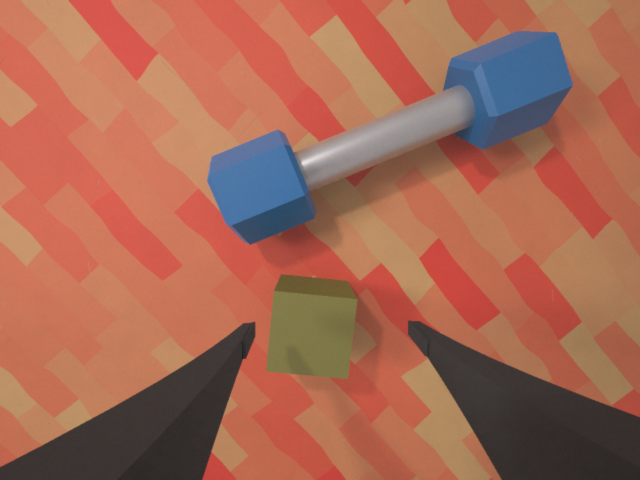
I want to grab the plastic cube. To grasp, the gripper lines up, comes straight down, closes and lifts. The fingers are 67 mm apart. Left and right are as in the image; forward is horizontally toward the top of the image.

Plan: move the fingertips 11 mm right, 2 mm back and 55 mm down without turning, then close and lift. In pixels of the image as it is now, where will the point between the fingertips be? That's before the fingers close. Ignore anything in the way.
[343, 298]

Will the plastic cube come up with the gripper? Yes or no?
No

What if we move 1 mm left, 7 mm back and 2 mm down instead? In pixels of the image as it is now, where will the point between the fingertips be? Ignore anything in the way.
[330, 342]

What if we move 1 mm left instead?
[330, 328]

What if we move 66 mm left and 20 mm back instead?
[182, 374]

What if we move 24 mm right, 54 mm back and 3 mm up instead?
[385, 447]
